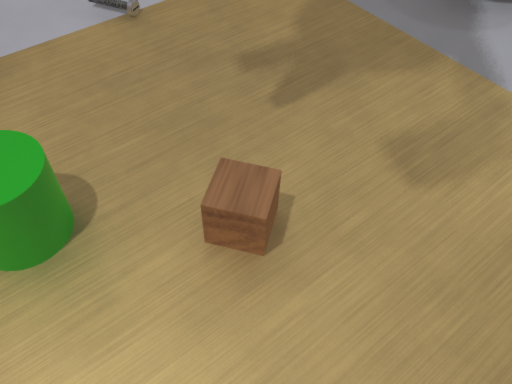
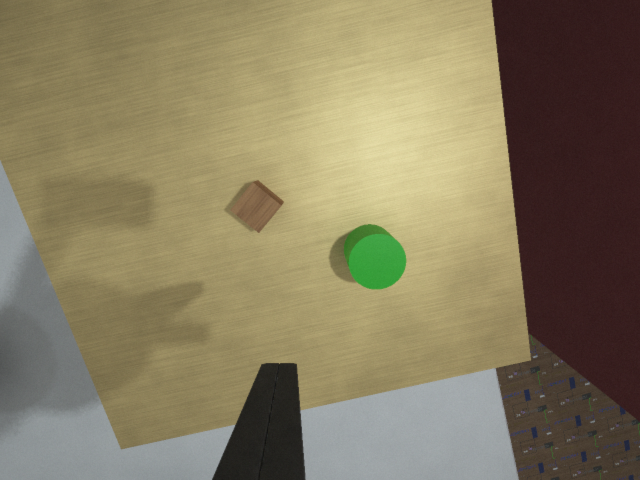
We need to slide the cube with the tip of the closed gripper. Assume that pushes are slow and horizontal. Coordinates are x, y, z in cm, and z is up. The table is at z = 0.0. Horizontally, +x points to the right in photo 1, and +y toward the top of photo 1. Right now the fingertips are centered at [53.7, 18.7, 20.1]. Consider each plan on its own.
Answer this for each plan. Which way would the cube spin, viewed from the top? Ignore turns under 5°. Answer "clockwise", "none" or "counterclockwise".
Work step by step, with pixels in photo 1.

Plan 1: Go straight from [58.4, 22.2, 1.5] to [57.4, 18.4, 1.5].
Center of mass: [242, 206]
Path: [254, 132] to [233, 188]
Looking along the push, its line passes 0.7 cm right of the center of mass.
Pushing on the right turns it counterclockwise.
Answer: counterclockwise

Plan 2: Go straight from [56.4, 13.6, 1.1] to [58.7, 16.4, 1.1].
Center of mass: [242, 206]
Path: [204, 286] to [260, 229]
Looking along the push, its line passes 1.3 cm right of the center of mass.
Pushing on the right turns it counterclockwise.
Answer: counterclockwise

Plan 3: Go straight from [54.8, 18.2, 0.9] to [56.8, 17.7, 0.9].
Center of mass: [242, 206]
Path: [178, 198] to [220, 208]
The line of the push goes through the center of mass.
That leaves almost no lever to turn it.
Answer: none

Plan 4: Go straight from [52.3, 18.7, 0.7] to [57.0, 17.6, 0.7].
Center of mass: [242, 206]
Path: [126, 193] to [224, 213]
The line of the push goes through the center of mass.
That leaves almost no lever to turn it.
Answer: none

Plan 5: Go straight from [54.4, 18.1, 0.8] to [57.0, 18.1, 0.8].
Center of mass: [242, 206]
Path: [168, 202] to [224, 203]
Looking along the push, its line passes 0.7 cm left of the center of mass.
Pushing on the left turns it clockwise.
Answer: clockwise
